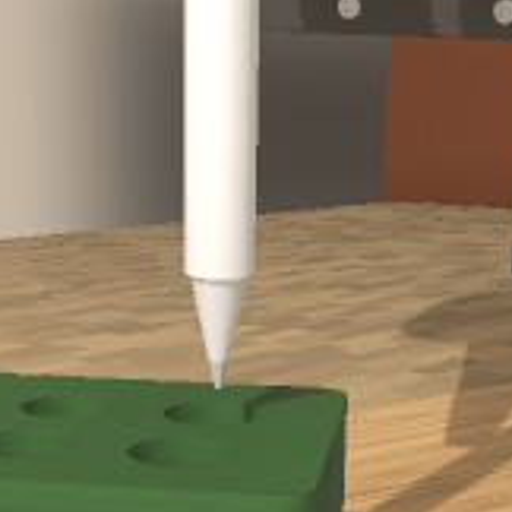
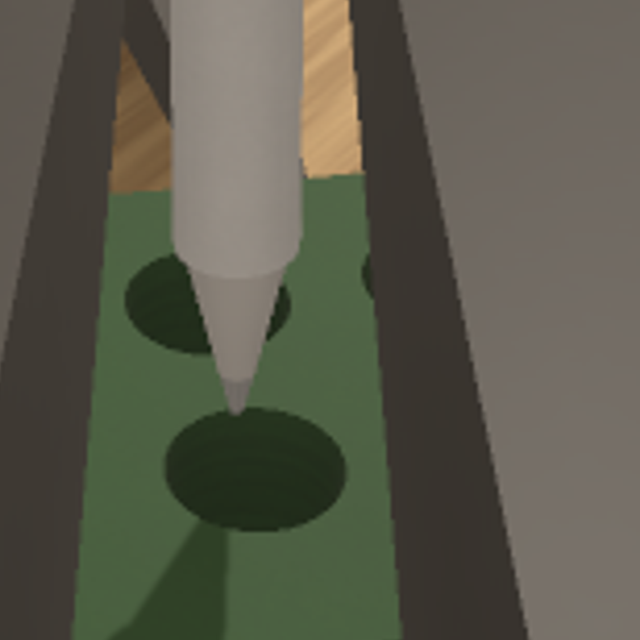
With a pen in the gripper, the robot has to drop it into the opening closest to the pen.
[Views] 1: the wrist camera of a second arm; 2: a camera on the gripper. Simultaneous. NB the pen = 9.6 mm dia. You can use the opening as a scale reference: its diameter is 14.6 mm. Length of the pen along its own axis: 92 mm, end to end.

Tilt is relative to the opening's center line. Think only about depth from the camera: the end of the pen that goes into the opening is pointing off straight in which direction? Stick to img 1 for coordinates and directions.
Away from the camera
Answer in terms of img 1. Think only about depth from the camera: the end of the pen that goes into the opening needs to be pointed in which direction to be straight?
Toward the camera
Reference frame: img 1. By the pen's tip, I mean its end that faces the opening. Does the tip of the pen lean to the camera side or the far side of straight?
It leans to the far side, by 6°.
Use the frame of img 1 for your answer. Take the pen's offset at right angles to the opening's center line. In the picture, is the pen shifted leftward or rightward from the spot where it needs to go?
It's shifted rightward.
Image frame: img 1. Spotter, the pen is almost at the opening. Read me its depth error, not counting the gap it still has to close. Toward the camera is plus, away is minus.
+2.8 mm
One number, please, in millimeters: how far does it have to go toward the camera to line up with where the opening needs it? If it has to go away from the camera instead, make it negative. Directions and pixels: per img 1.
-2.8 mm
